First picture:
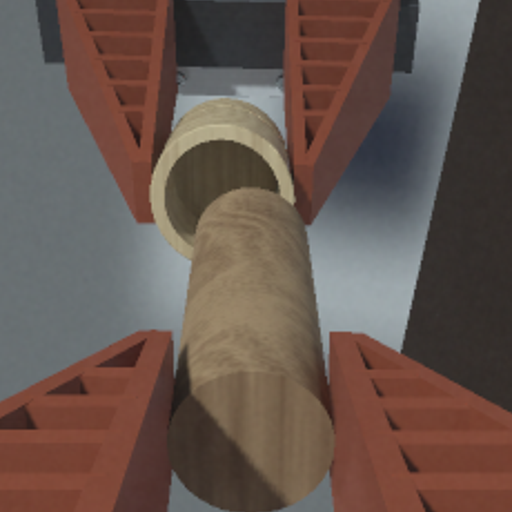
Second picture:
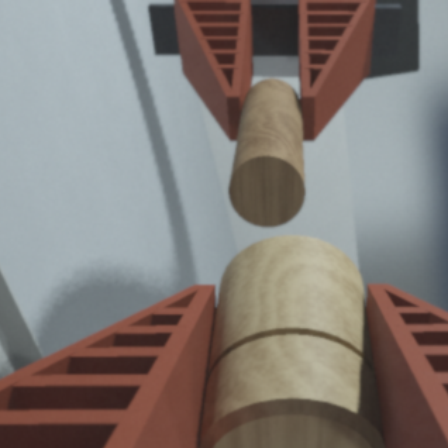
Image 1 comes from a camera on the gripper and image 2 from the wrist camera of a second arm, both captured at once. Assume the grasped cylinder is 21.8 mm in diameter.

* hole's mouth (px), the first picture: (222,199)
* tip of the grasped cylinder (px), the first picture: (251,243)
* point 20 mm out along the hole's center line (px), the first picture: (220,219)
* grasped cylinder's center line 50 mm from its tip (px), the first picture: (251,361)
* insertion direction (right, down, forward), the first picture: [-0.06, -0.44, 0.89]
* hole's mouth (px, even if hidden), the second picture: (291,294)
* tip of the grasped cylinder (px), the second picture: (267,193)
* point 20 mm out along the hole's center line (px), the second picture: (291,244)
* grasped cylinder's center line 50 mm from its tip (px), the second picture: (270,131)
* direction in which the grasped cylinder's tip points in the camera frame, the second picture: [0.02, 0.61, -0.79]
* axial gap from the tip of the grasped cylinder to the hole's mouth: 43.7 mm
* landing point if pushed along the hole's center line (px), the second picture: (262,290)
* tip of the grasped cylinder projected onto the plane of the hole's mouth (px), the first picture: (251,194)
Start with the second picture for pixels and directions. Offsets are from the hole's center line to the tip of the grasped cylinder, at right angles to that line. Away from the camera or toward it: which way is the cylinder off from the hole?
toward
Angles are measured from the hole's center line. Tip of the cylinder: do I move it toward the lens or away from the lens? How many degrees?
Away from the lens, 6°
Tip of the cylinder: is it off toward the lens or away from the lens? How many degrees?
Toward the lens, 6°
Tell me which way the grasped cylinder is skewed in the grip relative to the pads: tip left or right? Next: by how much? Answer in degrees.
0 degrees
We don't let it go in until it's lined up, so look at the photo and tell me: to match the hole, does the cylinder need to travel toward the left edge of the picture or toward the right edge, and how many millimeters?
Toward the right edge, 6.8 mm
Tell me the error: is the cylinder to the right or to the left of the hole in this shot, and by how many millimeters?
To the left, 6.8 millimeters
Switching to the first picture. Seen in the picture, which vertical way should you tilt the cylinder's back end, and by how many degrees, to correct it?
Up, 6°
